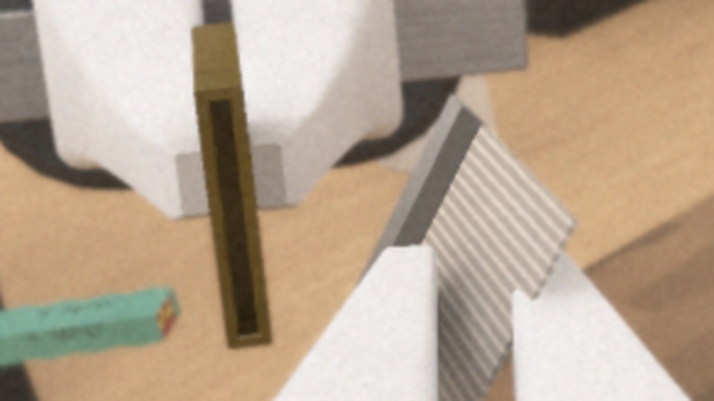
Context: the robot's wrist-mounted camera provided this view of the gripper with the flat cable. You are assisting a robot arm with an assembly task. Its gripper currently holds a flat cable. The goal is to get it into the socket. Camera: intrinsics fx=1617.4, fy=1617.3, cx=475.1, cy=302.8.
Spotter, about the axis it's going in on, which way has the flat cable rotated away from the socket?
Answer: Clockwise
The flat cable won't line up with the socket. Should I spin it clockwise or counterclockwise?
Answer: Spin it 31° counterclockwise.
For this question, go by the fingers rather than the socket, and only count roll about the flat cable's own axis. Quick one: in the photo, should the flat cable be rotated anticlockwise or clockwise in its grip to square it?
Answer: It should be rotated anticlockwise in its grip.
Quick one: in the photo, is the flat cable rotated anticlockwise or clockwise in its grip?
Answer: It's rotated clockwise in its grip.
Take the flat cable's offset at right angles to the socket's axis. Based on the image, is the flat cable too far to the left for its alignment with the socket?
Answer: No
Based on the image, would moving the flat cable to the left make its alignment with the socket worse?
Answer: No
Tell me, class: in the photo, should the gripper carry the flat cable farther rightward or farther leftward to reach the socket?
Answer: It should carry it farther leftward.
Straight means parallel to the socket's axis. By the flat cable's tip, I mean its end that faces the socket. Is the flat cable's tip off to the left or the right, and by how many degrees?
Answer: The left, 8°
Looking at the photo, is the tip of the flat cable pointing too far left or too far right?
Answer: It's pointing too far left.
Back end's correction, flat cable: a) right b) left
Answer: b
